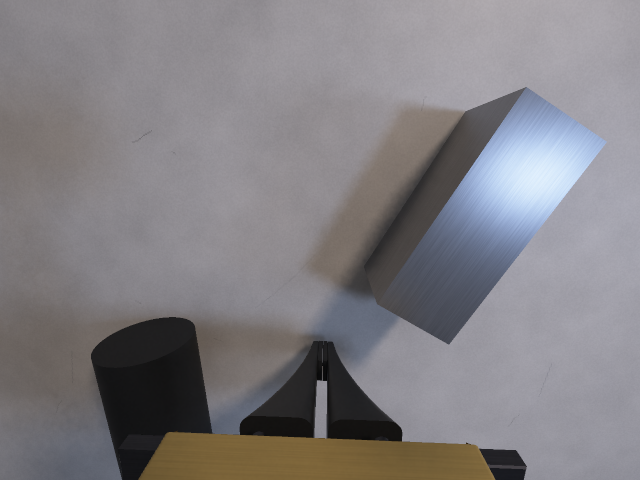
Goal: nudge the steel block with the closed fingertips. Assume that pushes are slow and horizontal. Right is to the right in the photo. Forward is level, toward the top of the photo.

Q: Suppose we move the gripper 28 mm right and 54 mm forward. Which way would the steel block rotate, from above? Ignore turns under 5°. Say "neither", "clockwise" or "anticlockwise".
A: clockwise

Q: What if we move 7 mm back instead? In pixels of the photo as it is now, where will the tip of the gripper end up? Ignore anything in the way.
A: (322, 362)

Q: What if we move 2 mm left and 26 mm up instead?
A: (316, 386)
